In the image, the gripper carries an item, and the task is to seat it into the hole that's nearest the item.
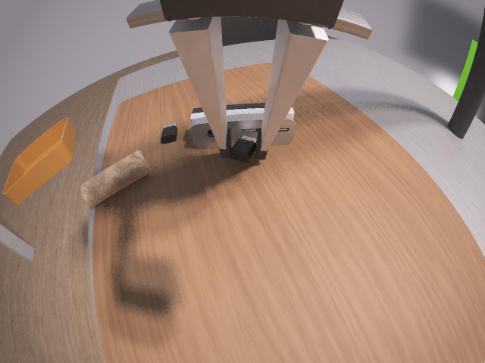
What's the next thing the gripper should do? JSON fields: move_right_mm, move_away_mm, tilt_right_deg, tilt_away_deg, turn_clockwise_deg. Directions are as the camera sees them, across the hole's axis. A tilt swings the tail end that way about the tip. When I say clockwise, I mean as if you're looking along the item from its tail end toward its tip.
{"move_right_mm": 0.1, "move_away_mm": -3.2, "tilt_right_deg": 22, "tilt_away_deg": 7, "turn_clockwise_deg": -5}

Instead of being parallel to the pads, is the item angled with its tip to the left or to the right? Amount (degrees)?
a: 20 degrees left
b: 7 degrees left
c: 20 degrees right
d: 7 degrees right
c
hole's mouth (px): (250, 131)
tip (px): (250, 139)
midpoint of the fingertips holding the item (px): (243, 150)
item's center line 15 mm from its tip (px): (244, 148)
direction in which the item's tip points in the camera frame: [0.37, -0.67, 0.65]
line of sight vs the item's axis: 38 degrees
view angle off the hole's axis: 37 degrees
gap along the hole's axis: 0.0081 m
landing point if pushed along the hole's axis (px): (250, 133)
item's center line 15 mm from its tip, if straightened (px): (251, 150)
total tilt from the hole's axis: 23 degrees
